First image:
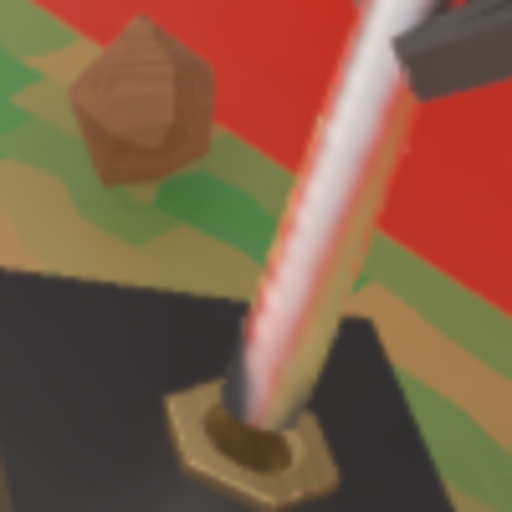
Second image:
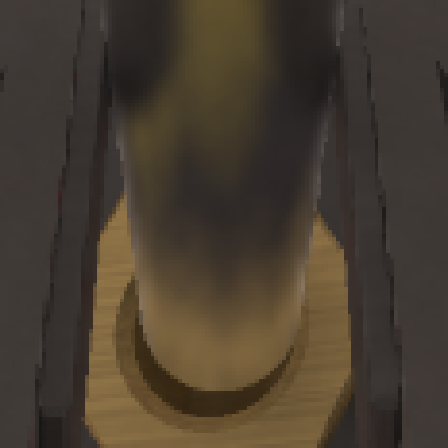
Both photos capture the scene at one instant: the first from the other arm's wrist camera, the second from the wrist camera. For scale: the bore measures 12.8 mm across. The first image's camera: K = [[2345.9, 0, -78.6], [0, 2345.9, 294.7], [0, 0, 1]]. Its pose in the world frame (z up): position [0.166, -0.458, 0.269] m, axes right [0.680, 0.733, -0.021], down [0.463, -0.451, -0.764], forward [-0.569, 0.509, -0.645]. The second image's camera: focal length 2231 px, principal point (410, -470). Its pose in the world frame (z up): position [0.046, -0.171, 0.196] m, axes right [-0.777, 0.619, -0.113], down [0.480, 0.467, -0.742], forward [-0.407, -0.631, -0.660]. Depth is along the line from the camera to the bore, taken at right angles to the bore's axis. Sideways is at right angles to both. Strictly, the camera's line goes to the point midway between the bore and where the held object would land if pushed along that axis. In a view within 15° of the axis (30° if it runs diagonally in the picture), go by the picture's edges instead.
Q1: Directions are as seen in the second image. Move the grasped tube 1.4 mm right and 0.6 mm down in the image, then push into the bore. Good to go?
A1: Not yet. That move goes the wrong way. Swing the grasped tube's rear end 9 degrees left, pivoting on its tip. Shift the grasped tube 1.4 mm left and 0.6 mm down in the image. Then push it straight in.
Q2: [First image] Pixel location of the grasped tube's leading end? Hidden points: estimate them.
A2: (258, 407)
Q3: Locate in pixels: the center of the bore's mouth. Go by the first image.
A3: (253, 437)
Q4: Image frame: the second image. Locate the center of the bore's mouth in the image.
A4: (211, 328)
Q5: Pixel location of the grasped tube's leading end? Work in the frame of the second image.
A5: (221, 307)
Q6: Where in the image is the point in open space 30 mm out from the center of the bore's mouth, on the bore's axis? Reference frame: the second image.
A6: (136, 234)
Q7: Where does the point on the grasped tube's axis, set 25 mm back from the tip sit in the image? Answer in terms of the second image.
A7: (221, 223)
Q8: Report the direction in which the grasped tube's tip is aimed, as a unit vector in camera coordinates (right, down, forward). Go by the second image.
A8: [-0.07, 0.53, 0.85]
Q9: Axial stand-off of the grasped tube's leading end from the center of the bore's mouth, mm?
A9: 4.4 mm
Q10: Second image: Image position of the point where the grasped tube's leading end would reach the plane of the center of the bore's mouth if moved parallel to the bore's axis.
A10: (230, 320)
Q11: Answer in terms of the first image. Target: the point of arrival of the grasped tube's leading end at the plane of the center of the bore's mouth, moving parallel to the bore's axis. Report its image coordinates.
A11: (248, 429)
